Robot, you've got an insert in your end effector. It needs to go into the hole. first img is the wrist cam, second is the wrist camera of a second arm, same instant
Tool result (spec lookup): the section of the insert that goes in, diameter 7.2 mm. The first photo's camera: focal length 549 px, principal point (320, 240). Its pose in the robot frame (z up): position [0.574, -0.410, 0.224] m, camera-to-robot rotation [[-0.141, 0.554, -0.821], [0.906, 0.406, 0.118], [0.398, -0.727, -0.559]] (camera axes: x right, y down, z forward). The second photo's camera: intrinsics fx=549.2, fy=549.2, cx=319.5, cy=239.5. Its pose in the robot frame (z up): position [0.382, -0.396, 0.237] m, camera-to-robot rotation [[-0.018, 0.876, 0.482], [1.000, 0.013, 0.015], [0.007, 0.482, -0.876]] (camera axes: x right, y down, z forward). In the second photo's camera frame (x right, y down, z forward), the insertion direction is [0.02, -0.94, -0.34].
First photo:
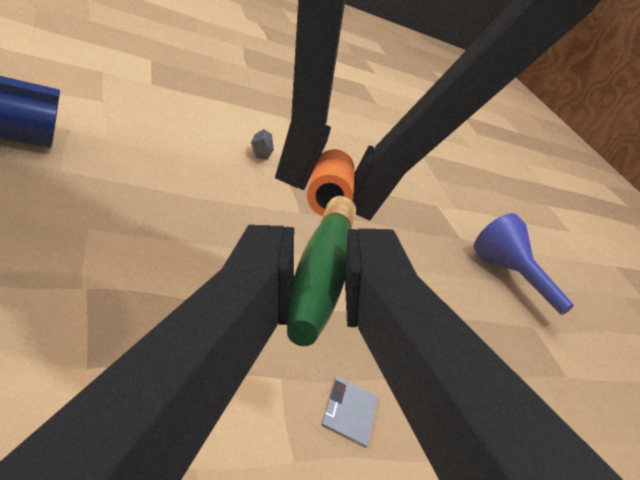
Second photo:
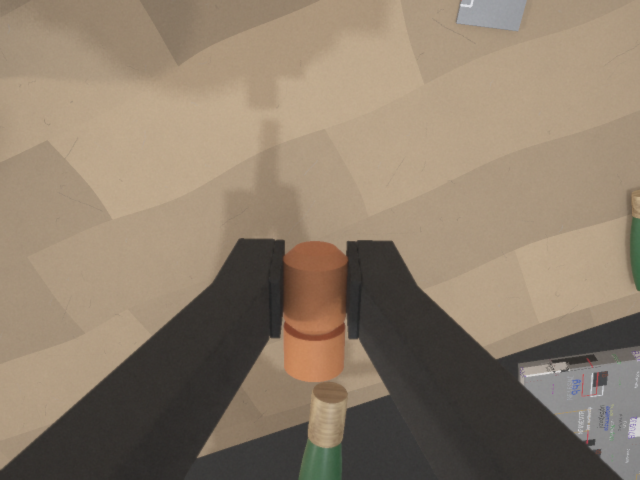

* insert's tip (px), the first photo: (341, 209)
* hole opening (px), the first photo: (329, 196)
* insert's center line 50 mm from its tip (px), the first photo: (304, 326)
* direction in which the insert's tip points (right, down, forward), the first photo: [0.15, -0.43, 0.89]
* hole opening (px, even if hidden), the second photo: (313, 364)
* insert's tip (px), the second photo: (330, 392)
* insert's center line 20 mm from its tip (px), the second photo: (321, 471)
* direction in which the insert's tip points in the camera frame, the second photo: [0.09, -0.93, -0.37]
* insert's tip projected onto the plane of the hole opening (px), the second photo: (330, 365)
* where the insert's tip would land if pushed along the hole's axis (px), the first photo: (342, 200)
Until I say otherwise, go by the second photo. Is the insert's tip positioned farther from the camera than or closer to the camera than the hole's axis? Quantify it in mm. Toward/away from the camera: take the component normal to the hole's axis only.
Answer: closer, 0.4 mm
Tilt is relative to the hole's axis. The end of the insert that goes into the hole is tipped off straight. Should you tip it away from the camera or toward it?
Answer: away
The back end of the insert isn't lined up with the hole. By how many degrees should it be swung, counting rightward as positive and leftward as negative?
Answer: +4°
